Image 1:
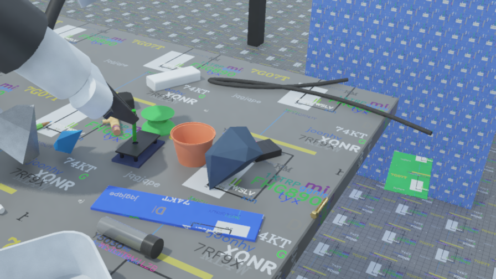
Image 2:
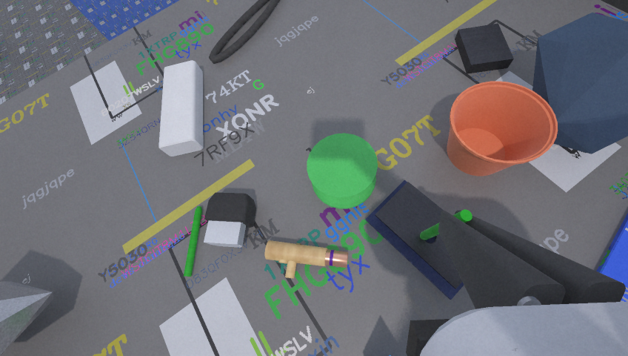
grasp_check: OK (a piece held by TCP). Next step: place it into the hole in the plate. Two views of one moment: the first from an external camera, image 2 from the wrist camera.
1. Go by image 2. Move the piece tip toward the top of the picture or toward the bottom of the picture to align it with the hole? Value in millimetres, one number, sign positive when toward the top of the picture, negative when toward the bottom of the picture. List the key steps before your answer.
Tip at (422, 236), hole at (430, 237)
Gap along the axis ≈ 0.4 mm
Pushed straight in, it lands at (422, 236)
Its miss has a component of 0.5 px toward the top of the picture
Scale that way ≈ 1.7 px/mm
Offset = 0.5 / 1.7 = 0.3 mm
Final answer: -0.3

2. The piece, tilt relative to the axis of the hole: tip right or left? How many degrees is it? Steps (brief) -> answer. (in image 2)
Tip at (422, 236)
30 mm back along its center line: (445, 225)
If it were straight, that would be at (435, 225)
The difference has a component of 10.5 px right
At about 2.11 px/mm, that's 10.5 / 2.11 = 5.0 mm
Its back end leans asin(5.0 / 30) = 10° that way, so its tip points left
Final answer: Left, 10 degrees
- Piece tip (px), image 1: (134, 140)
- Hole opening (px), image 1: (135, 142)
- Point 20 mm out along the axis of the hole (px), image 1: (134, 129)
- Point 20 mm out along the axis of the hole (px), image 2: (439, 230)
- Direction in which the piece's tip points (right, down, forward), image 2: [-0.02, 0.38, 0.92]
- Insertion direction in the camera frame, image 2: [0.14, 0.38, 0.91]
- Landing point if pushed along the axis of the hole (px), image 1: (134, 141)

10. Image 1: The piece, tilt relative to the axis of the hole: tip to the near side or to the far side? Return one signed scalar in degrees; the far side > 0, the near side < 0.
+9

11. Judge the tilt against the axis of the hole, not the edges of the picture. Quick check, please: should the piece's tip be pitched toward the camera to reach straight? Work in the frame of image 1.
Yes

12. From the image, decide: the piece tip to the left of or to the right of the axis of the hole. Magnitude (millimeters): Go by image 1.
Left, 0.8 mm

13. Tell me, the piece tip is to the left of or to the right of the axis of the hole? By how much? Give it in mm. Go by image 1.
Left, 0.8 mm
